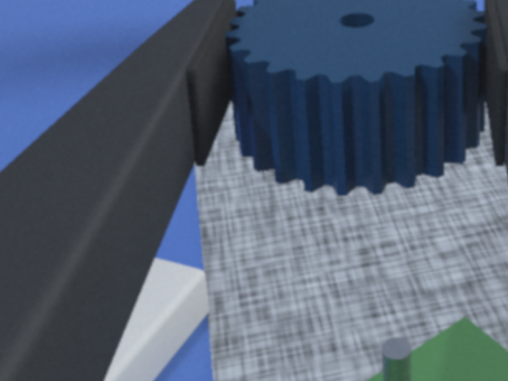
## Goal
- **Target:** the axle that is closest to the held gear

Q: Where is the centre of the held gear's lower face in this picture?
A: (361, 121)

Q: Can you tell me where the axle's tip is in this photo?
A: (396, 348)

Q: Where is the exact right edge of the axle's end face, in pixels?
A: (411, 347)

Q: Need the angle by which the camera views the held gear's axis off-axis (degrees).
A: 59°

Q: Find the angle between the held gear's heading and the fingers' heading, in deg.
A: 89°

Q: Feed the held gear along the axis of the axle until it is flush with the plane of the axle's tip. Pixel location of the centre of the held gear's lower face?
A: (368, 339)

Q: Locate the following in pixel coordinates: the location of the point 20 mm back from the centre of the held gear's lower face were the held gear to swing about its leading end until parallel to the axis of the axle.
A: (357, 21)

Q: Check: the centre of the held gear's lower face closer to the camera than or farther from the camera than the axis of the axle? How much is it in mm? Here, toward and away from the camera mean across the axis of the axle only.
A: farther, 2.6 mm

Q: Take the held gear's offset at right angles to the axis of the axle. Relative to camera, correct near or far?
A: Near

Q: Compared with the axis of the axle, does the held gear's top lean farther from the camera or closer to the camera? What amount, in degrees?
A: 0°

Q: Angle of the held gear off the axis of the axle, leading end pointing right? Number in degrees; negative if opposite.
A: 0
